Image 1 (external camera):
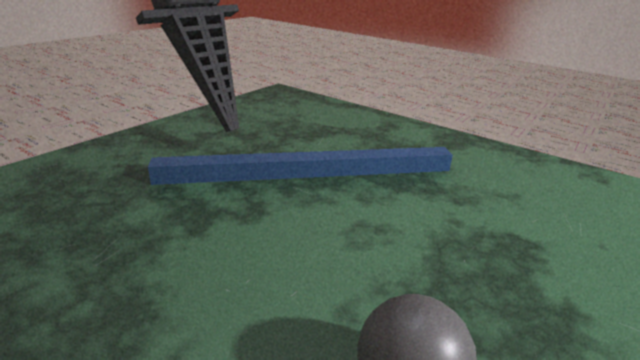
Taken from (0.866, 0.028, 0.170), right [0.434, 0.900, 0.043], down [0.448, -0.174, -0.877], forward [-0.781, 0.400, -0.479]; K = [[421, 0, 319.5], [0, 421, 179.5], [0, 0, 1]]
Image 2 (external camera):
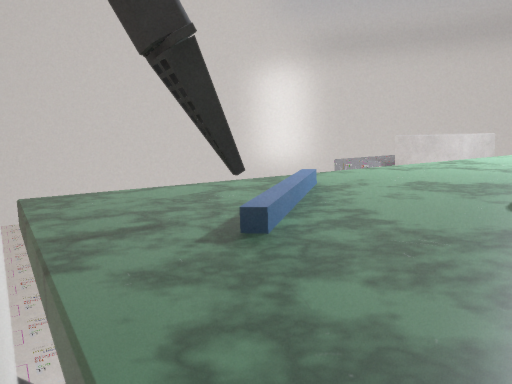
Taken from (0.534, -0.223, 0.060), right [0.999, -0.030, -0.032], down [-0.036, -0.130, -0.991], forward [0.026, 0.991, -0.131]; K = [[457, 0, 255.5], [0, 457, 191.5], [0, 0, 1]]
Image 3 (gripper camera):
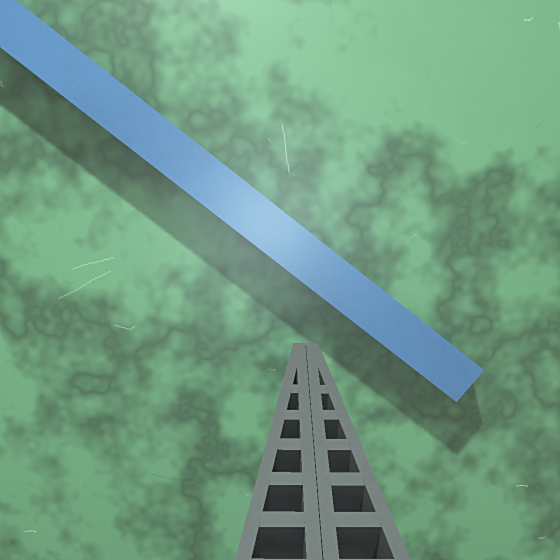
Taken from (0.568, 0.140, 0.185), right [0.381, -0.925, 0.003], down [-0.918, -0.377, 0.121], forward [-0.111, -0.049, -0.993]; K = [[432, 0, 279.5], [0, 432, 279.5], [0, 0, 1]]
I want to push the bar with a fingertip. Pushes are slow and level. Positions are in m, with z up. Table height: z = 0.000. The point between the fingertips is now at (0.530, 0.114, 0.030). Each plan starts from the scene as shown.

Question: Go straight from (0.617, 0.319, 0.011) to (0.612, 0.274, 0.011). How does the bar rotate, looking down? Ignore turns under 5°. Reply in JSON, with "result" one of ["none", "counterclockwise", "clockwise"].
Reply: {"result": "none"}

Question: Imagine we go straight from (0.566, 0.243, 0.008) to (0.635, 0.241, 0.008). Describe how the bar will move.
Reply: It slides, and turns clockwise by about 20° (seen from above).

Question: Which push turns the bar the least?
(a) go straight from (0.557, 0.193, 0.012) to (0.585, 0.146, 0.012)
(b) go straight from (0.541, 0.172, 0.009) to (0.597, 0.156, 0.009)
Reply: (a)

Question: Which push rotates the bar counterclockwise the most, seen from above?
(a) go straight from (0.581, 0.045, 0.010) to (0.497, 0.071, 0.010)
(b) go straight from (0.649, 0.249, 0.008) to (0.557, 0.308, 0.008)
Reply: (b)

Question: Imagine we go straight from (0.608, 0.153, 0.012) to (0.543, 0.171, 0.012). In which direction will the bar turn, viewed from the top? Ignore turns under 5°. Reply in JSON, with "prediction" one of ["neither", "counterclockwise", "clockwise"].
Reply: {"prediction": "clockwise"}

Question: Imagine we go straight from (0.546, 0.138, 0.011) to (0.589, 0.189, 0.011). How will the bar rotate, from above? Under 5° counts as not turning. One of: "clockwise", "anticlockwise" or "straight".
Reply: straight

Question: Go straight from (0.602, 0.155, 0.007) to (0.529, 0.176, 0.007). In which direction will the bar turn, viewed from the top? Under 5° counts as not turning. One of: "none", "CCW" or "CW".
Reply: CW

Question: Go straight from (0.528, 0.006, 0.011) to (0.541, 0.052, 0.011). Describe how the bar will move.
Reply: It slides along with almost no turn.

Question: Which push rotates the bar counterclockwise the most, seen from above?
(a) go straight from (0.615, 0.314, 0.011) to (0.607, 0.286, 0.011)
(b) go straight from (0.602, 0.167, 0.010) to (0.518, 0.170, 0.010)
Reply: (b)

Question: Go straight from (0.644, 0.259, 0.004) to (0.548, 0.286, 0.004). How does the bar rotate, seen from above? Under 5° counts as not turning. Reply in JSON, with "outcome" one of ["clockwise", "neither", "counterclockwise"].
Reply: {"outcome": "counterclockwise"}

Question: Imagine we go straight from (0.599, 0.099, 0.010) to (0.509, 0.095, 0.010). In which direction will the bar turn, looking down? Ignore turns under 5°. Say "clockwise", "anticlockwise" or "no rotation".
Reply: clockwise

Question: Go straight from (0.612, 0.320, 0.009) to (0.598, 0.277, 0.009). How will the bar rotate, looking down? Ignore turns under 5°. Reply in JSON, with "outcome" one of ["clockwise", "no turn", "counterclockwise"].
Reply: {"outcome": "no turn"}
